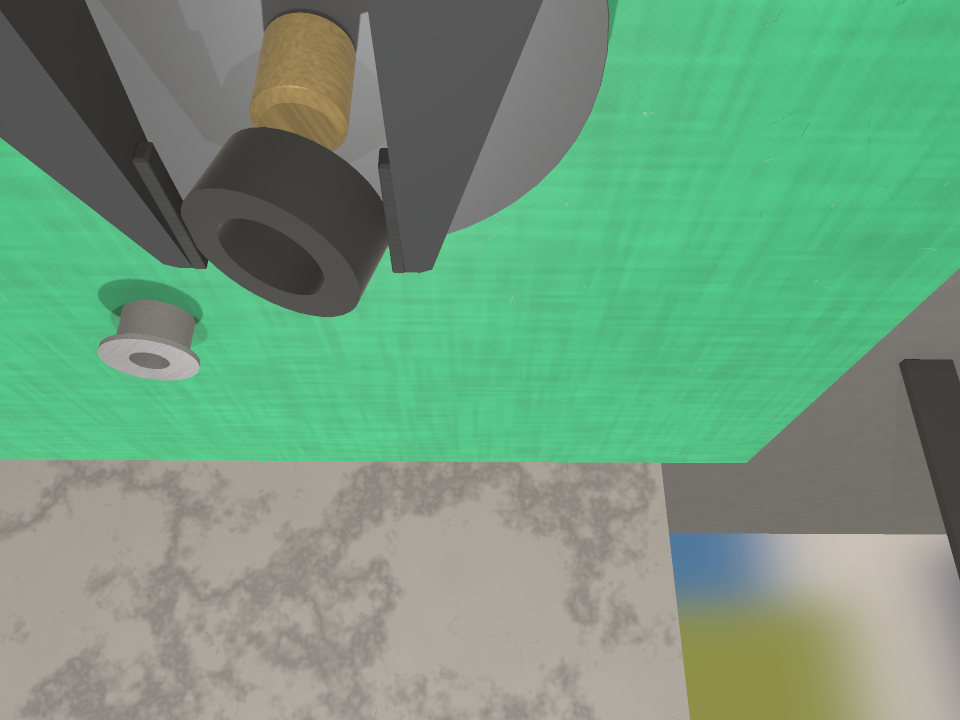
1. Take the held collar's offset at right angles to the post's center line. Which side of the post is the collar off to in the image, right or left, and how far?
Right, 3 mm
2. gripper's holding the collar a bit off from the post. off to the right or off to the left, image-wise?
to the right
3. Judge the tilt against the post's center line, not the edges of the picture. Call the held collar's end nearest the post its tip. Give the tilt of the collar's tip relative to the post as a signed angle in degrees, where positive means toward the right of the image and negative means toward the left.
+19°
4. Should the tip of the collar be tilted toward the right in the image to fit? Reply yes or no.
no
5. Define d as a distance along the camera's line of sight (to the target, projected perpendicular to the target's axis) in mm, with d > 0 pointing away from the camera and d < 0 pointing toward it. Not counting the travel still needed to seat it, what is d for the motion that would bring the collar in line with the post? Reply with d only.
-2
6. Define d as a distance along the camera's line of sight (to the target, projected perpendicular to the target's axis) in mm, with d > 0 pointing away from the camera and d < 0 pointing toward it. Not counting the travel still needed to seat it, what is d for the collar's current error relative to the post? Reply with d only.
2
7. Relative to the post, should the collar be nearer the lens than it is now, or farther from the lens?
Nearer
